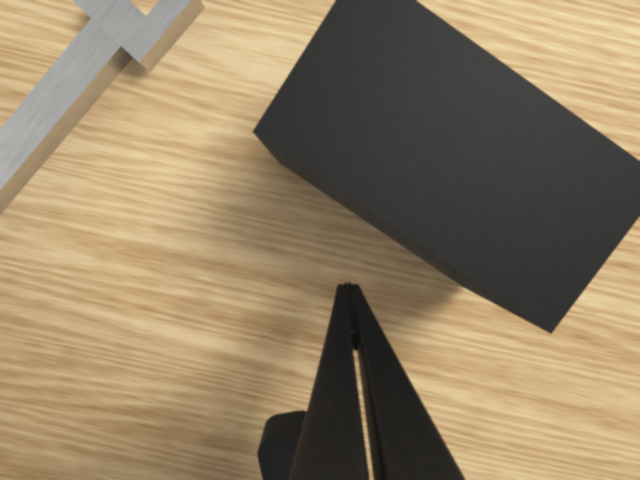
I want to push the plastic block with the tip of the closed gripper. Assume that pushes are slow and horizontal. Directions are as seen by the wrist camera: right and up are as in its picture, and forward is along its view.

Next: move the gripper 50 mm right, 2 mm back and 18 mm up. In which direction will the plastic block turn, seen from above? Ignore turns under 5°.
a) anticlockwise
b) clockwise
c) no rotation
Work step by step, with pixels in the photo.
The push goes from [347, 290] to [475, 245].
In the photo, it goes mostly right.
The center of mass is at [426, 169]. Projected to the push's height, it's at [431, 167].
The push's line passes below the center of mass.
Pushing right, below the center of mass, turns it counterclockwise.
Answer: a

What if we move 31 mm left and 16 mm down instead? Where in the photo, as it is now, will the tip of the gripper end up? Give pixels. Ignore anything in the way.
[268, 331]

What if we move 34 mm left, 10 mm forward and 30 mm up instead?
[266, 217]

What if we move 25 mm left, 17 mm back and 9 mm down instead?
[279, 324]
